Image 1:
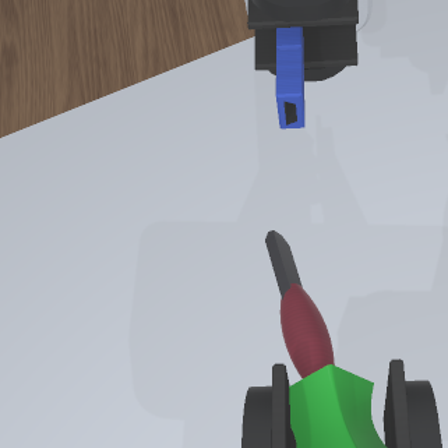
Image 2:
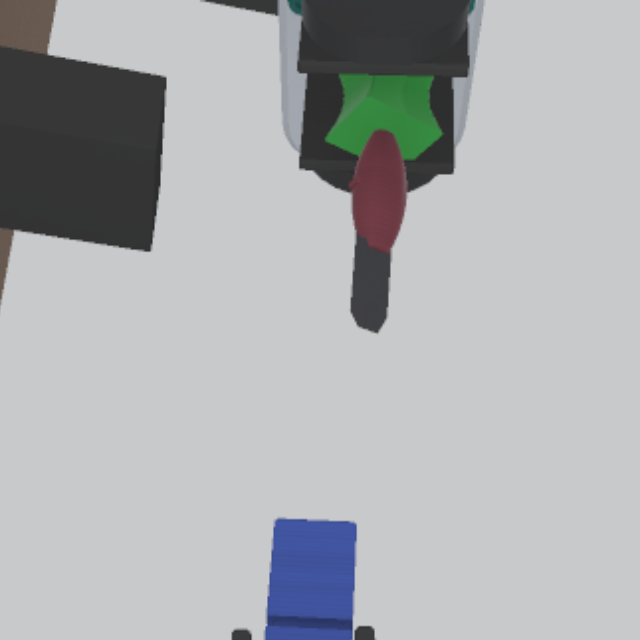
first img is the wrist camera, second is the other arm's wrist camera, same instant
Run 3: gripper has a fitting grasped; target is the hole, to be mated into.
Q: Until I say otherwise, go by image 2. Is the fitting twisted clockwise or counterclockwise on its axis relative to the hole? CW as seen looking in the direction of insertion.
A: counterclockwise

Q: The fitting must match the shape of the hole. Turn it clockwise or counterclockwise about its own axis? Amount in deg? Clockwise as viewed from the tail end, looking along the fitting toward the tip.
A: 32 degrees clockwise
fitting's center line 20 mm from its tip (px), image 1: (310, 348)

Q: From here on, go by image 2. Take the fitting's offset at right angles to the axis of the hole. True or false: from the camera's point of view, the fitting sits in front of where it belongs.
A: False

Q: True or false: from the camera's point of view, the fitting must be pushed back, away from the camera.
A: False
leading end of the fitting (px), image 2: (369, 329)
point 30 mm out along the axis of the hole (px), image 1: (291, 256)
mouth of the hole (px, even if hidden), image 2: (315, 529)
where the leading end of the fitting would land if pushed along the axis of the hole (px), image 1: (276, 92)

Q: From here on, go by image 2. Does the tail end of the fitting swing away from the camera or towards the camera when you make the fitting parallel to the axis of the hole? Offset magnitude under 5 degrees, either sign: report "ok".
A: away

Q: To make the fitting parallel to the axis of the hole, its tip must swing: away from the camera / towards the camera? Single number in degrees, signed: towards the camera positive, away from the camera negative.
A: 14

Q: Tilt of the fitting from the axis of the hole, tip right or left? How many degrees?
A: 1 degree left

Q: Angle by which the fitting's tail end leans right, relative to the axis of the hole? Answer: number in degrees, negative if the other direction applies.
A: 1
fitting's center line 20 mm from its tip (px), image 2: (380, 182)
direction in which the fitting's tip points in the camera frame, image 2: [-0.08, 0.96, -0.25]
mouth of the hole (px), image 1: (290, 113)
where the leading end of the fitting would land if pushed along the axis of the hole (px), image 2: (361, 541)
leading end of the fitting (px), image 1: (275, 234)

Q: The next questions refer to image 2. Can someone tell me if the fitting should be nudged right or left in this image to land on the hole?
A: It should be nudged left.

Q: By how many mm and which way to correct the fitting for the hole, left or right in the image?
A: 5 mm left

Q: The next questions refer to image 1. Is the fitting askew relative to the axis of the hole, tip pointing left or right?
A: left
